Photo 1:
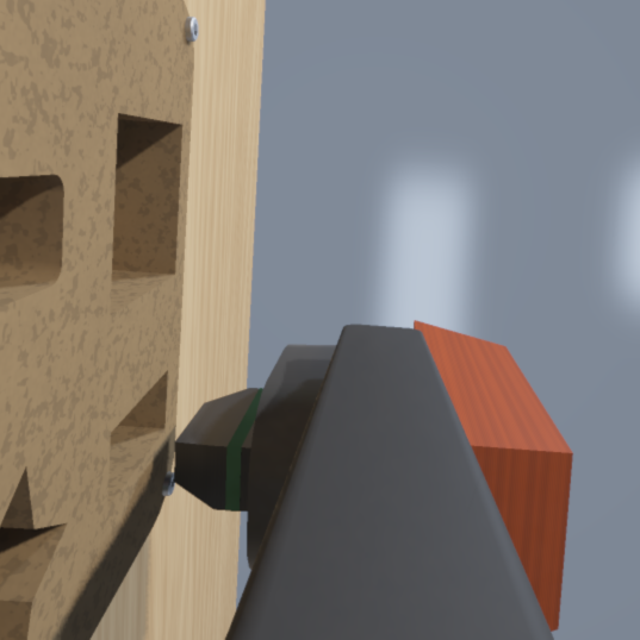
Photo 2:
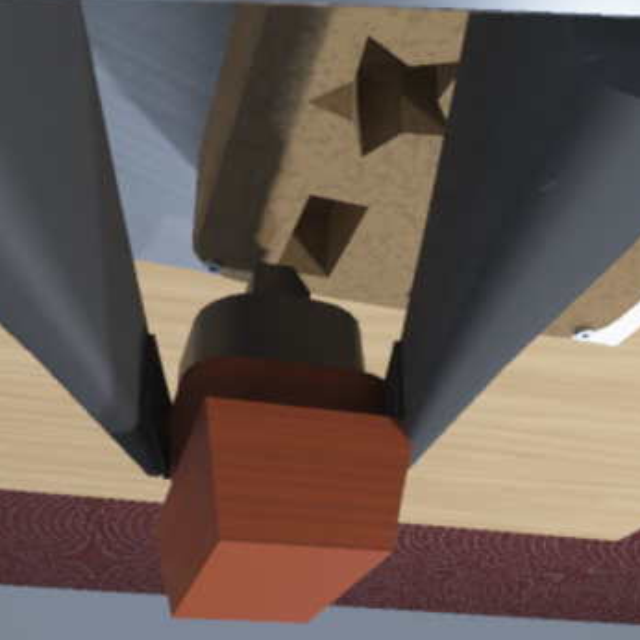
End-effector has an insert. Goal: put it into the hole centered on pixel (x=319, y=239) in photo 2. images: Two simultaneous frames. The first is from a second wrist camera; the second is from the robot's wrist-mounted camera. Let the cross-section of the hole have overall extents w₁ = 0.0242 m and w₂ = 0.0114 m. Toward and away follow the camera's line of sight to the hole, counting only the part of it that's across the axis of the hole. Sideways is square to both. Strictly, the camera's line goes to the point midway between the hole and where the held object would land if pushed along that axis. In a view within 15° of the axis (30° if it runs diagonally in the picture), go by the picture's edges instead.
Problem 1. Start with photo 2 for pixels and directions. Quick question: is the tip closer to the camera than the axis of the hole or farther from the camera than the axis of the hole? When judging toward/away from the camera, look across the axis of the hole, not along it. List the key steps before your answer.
Photo 2: tip at (265,287), hole at (319,239)
Photo 1: tip at (190,439), hole at (141,430)
Let g be the gap along the axis, d the offset away from photo 2's camera, and s the offset to the right in photo 2
s ≈ -10.5 mm
In photo 2 it looks 9.4 mm out along the axis: 0.81 g + 0.59 d + 0.02 s = 9.4
In photo 1 it looks 1.1 mm across the axis (down is positive): -0.68 d - 0.74 s = 1.1
Solving: g = 4.7 mm, d = 9.8 mm
=> Farther
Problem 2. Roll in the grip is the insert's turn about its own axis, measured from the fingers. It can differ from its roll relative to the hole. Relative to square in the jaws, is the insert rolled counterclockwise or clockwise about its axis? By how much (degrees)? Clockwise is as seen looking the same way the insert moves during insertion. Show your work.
Across its tip, its midline runs from (247,284) to (282,289)
Square in the fingers, that would run from (246,287) to (283,286)
So it's rolled about 15° clockwise
=> Clockwise, 15°
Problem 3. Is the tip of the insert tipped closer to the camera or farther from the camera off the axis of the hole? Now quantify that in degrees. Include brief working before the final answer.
Tip at (265,287)
50 mm back along its center line: (269,519)
If it were straight, that would be at (256,522)
The difference has a component of 3.2 px closer to the camera
At about 1.72 px/mm, that's 3.2 / 1.72 = 1.9 mm
Its rear end leans asin(1.9 / 50) = 2° that way, so its tip points farther from the camera
=> Farther, 2°
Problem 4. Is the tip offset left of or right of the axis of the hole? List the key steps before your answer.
Tip at (265,287), hole at (319,239)
Gap along the axis ≈ 4.7 mm
Pushed straight in, it lands at (265,267)
Its miss has a component of 53.2 px left
Scale that way ≈ 5.05 px/mm
Offset = 53.2 / 5.05 = 10.5 mm
=> Left
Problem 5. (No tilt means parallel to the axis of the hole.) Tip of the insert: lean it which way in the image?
Right
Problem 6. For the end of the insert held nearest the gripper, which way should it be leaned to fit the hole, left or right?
left
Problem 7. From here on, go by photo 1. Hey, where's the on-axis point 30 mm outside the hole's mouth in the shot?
(323,442)
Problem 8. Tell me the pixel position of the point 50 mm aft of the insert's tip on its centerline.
(457,454)
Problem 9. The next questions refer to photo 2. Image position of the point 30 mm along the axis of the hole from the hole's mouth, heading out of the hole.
(318,377)
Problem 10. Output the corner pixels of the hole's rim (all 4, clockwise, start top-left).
(309,194), (369,206), (328,278), (275,268)
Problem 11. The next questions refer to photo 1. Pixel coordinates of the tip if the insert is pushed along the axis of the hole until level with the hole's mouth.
(164,438)
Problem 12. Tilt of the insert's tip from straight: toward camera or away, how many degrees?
Away, 3°
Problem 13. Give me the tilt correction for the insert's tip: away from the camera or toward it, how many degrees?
Toward the camera, 3°
